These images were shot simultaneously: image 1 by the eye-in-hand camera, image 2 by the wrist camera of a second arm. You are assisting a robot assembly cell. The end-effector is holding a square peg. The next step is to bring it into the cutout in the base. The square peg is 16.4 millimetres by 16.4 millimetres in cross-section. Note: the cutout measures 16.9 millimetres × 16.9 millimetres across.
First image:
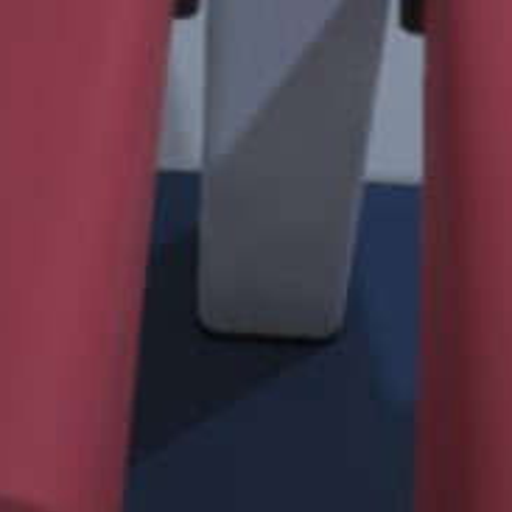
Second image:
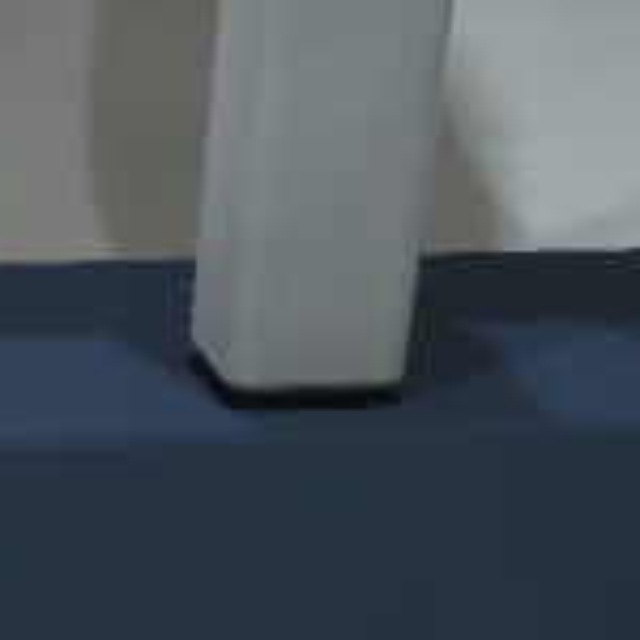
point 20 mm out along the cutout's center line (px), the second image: [319, 151]
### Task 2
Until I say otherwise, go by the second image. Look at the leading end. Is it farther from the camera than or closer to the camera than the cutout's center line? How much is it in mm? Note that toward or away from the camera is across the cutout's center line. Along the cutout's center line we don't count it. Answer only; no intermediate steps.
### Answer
0.0 mm
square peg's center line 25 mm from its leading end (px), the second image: [326, 74]
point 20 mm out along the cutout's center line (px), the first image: [278, 189]
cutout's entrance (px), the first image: [271, 277]
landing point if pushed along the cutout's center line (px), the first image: [272, 278]
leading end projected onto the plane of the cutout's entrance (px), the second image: [291, 379]
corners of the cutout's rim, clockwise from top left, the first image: [205, 208], [346, 217], [341, 349], [192, 340]
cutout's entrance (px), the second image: [293, 379]
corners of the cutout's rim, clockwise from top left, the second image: [180, 353], [356, 348], [412, 407], [225, 412]
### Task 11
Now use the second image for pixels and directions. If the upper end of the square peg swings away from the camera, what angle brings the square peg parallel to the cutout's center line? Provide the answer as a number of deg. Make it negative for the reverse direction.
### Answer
+1
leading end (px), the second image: [293, 364]
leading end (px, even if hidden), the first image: [273, 272]
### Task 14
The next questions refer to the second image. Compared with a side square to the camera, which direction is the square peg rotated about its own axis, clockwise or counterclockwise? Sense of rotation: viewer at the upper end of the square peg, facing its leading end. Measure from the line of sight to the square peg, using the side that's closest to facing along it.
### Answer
counterclockwise
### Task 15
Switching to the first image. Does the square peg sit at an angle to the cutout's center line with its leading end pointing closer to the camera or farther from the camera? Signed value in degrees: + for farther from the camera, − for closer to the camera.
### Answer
-1
